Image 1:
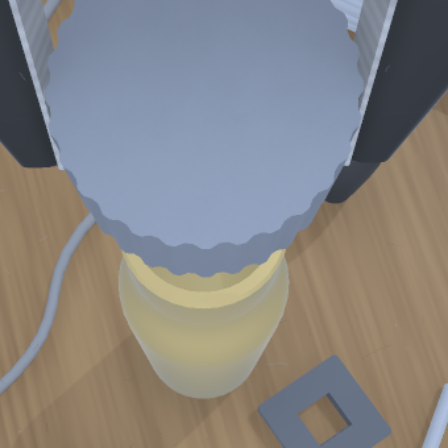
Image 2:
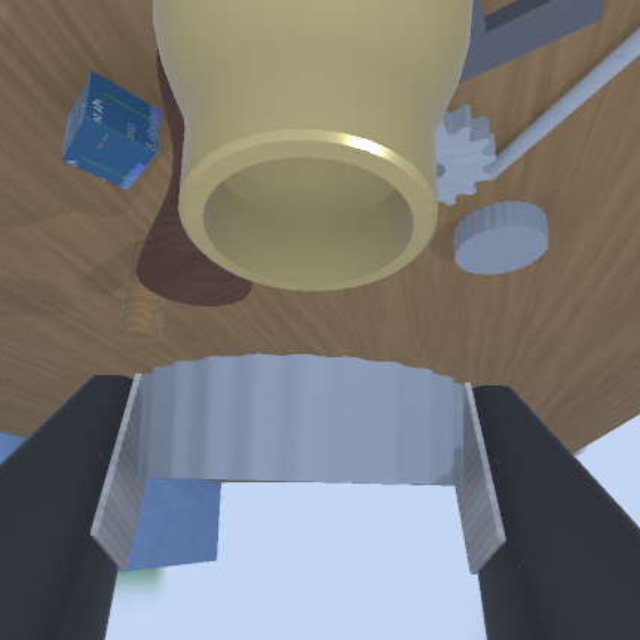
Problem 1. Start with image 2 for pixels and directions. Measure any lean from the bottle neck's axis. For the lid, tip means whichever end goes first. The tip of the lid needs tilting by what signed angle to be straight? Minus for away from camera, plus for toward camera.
-5°

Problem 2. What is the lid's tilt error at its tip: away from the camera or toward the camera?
The tip is off by 5° toward the camera.

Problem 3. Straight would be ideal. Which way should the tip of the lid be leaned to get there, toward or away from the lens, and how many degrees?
Away from the lens, 5°
